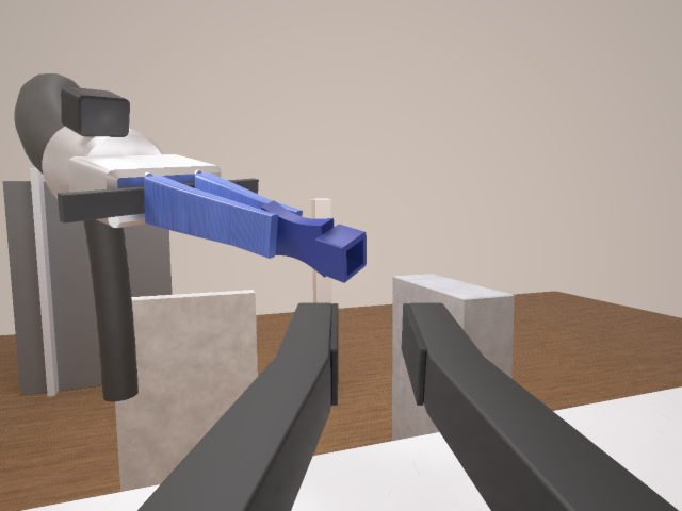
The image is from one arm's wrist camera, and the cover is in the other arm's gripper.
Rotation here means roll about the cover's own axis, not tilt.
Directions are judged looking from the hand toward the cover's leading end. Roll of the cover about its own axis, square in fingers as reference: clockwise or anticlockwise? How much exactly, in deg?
clockwise, 15°
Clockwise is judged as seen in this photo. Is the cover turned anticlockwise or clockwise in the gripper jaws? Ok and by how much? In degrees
anticlockwise, 15°
